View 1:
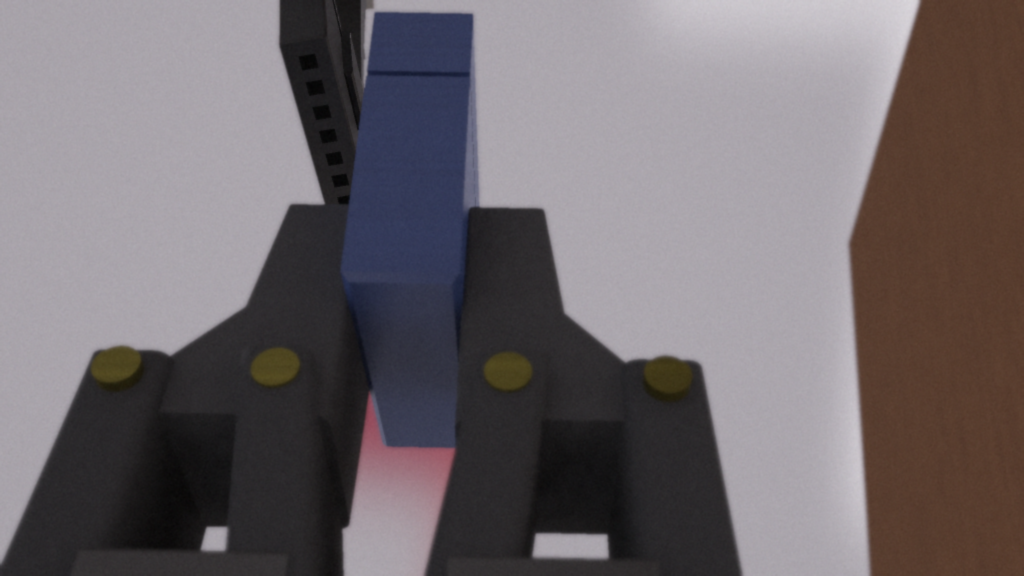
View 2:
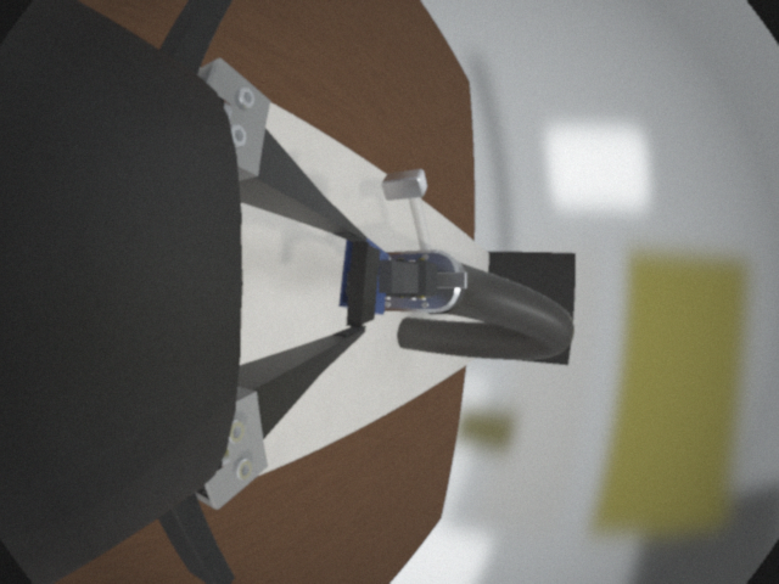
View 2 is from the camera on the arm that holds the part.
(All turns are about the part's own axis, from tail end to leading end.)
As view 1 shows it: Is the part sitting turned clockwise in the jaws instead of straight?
No
